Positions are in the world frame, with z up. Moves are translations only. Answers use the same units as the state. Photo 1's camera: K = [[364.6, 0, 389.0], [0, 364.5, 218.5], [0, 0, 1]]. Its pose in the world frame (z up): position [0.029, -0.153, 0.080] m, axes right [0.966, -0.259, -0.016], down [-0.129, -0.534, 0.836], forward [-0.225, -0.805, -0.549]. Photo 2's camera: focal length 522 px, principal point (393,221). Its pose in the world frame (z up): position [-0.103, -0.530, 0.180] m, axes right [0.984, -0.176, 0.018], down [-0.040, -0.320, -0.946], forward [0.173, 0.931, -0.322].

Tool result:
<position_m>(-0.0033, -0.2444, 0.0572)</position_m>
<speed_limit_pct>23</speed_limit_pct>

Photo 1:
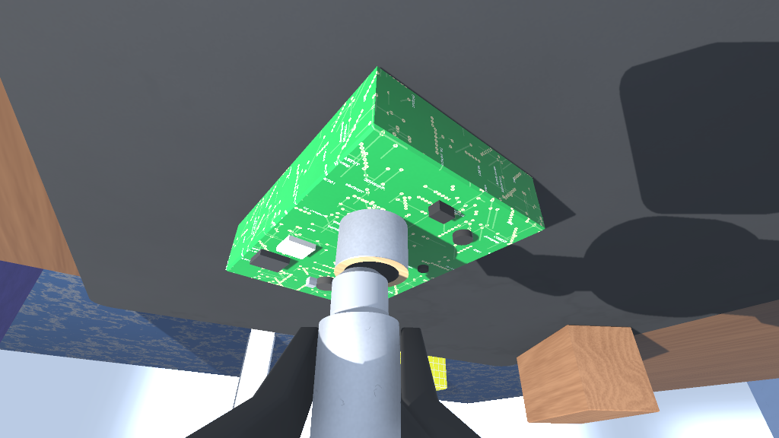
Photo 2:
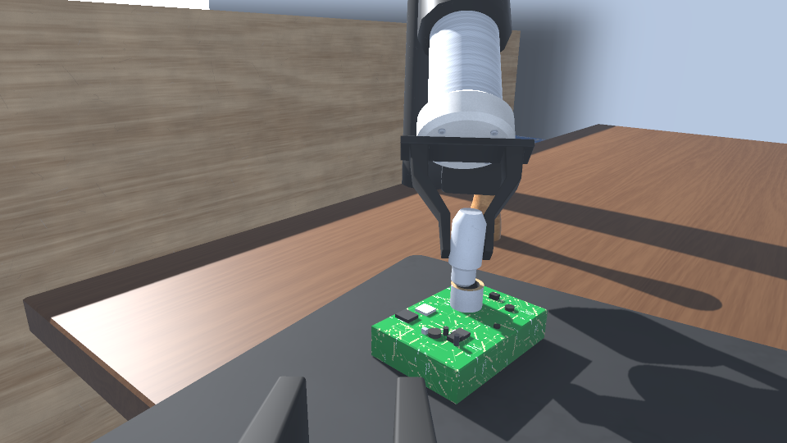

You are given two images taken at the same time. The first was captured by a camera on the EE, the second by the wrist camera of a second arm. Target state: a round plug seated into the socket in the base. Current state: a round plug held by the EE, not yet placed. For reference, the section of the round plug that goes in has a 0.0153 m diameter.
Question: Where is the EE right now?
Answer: (-0.0033, -0.2444, 0.0572)
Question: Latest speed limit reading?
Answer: 23%
